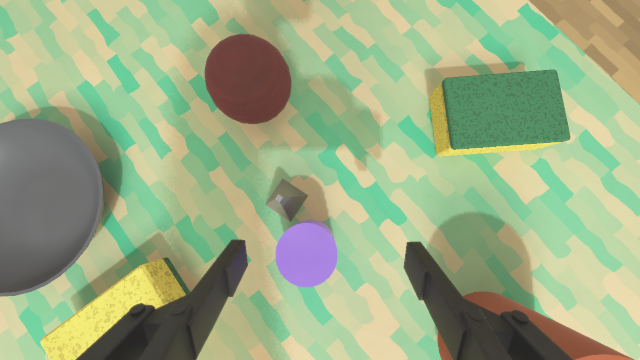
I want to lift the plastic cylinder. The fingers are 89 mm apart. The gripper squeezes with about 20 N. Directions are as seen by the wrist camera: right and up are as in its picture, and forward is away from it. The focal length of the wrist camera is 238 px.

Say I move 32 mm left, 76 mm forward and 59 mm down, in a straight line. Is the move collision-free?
Yes

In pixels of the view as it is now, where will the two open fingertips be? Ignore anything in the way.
(237, 293) and (337, 294)

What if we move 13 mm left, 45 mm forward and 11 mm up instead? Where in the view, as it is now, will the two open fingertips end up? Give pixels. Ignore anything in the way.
(248, 219) and (366, 220)

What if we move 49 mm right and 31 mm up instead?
(333, 198) and (493, 199)

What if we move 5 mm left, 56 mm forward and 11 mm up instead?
(261, 217) and (372, 218)

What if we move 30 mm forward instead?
(260, 239) and (389, 240)

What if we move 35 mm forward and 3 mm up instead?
(261, 233) and (386, 235)

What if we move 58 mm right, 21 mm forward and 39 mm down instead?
(345, 303) and (483, 305)

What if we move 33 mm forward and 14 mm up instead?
(261, 219) and (388, 220)
